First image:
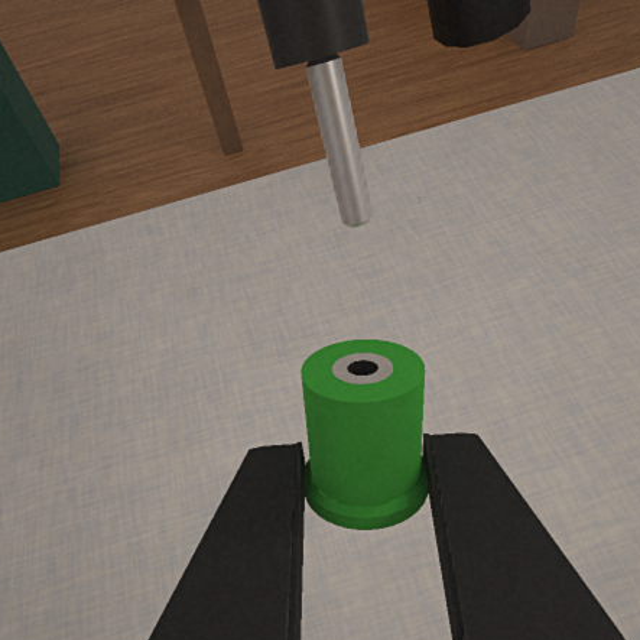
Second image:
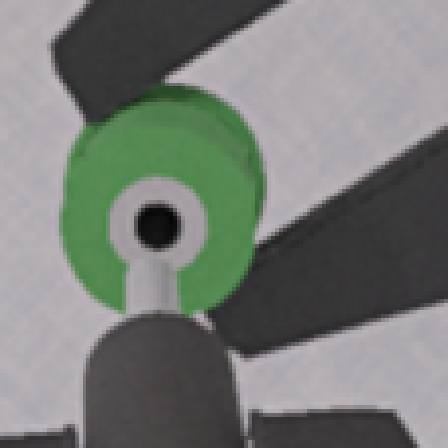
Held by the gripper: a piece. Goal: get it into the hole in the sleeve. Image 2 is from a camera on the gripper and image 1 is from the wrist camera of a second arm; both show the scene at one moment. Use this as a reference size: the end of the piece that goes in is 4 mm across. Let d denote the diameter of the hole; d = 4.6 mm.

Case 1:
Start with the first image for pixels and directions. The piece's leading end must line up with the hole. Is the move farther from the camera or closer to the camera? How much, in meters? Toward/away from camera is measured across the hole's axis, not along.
Farther, 0.0002 m
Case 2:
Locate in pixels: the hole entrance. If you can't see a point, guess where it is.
[362, 368]
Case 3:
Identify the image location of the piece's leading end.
[358, 223]
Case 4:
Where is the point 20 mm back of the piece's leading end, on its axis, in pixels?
[317, 33]
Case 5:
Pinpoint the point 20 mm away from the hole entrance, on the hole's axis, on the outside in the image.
[358, 230]
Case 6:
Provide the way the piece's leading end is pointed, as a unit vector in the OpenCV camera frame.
[0.23, 0.80, 0.56]
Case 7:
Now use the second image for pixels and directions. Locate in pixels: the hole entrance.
[157, 226]
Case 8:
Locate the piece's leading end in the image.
[150, 277]
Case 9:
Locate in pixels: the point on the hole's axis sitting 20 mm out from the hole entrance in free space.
[148, 275]
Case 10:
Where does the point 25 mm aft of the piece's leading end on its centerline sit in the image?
[163, 429]
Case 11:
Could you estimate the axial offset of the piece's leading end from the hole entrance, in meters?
0.0209 m
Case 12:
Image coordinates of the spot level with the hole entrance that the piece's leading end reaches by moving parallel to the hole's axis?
[159, 225]
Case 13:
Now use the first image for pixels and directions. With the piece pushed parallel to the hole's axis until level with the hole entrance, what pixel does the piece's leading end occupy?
[362, 368]
